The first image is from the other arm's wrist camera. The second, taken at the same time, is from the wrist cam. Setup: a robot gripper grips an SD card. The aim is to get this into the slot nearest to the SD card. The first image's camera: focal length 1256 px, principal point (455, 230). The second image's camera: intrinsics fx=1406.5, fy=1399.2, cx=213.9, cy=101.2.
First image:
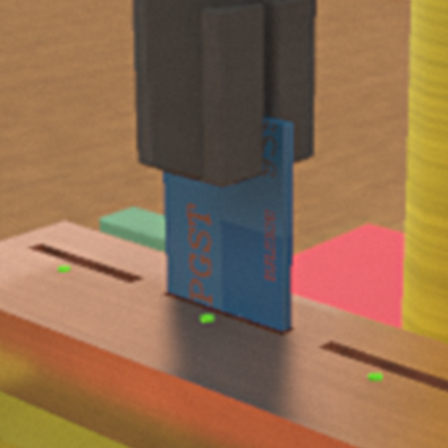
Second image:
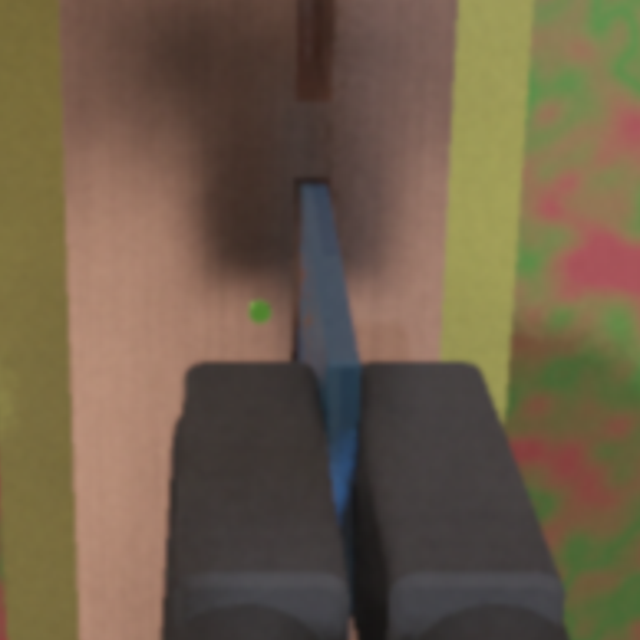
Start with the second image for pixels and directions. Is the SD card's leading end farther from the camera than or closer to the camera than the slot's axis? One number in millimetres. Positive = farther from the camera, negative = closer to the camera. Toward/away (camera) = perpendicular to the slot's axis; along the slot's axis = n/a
0.2
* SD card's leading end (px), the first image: (228, 309)
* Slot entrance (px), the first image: (226, 310)
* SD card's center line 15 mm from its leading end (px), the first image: (226, 218)
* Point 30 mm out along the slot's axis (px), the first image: (224, 122)
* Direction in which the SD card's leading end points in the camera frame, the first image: [-0.05, 0.94, 0.34]
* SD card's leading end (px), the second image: (311, 313)
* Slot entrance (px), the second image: (309, 311)
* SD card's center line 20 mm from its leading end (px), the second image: (327, 432)
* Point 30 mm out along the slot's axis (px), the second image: (337, 506)
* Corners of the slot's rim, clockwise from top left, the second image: (294, 177), (330, 177), (323, 437), (289, 437)
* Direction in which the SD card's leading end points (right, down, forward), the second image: [0.01, -0.29, 0.96]
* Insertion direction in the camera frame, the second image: [0.00, -0.29, 0.96]
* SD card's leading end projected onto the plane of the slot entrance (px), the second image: (311, 312)
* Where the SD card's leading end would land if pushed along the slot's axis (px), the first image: (228, 310)
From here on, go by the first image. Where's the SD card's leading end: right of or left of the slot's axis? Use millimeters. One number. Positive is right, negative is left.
0.2
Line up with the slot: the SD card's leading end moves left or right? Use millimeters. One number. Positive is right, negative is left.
-0.2
